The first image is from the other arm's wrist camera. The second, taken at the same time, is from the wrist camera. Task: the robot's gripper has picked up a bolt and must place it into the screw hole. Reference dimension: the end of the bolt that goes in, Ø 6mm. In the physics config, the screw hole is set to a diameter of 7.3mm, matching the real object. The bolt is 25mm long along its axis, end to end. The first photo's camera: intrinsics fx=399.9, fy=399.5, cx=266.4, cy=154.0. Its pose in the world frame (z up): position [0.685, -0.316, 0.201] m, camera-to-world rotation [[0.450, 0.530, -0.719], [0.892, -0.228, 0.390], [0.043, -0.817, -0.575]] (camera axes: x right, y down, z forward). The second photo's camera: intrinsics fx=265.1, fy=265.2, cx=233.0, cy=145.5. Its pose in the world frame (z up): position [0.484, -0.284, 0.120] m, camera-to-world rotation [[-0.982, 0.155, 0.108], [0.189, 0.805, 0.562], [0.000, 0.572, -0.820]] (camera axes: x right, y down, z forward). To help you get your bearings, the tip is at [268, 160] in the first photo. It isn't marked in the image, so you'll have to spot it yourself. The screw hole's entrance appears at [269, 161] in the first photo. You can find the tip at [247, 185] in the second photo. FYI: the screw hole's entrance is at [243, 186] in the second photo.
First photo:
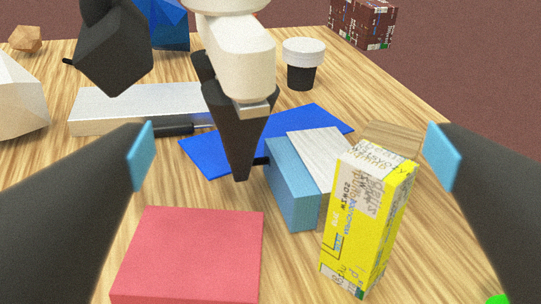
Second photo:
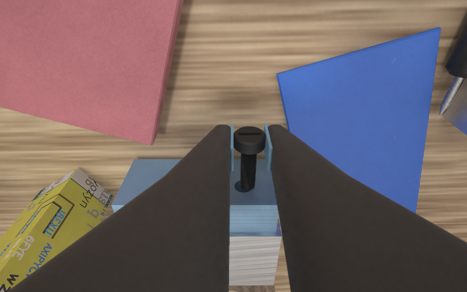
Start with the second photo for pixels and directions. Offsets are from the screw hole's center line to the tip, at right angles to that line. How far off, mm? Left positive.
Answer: -1.7 mm
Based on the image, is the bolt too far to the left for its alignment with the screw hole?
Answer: No
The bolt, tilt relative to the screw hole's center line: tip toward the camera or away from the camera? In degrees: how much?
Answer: 1° away
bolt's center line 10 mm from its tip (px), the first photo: [253, 162]
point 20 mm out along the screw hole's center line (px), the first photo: [240, 165]
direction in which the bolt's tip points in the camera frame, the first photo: [0.96, -0.11, 0.26]
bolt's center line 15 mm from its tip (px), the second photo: [248, 156]
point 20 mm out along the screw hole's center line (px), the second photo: [244, 145]
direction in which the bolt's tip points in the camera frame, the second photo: [0.00, 0.81, 0.59]
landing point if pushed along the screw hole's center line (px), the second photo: [247, 186]
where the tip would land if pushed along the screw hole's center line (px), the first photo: [268, 160]
